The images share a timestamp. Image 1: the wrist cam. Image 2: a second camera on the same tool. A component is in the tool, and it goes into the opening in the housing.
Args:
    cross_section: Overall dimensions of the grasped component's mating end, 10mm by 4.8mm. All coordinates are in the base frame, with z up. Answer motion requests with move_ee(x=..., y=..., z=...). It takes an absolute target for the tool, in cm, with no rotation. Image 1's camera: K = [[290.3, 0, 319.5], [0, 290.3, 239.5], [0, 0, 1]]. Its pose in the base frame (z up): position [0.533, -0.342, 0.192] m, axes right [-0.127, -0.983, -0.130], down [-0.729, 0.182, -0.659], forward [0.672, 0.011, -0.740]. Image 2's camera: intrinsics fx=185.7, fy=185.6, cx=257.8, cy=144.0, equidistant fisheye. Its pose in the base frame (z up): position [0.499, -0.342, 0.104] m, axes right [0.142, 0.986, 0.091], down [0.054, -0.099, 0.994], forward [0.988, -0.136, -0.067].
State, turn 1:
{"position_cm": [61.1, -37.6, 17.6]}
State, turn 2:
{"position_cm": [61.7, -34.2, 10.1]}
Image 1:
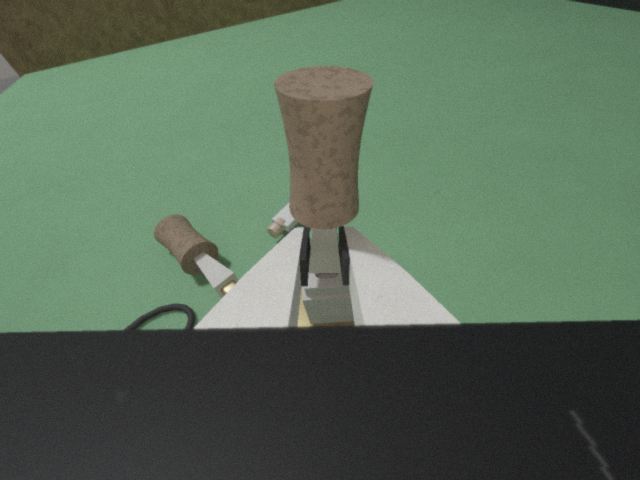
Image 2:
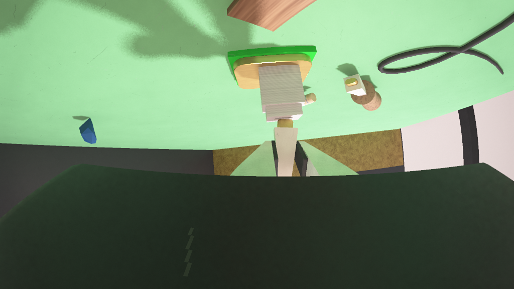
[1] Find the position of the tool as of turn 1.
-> [61.1, -37.6, 17.6]
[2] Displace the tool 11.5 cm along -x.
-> move_ee(x=50.2, y=-34.2, z=10.1)
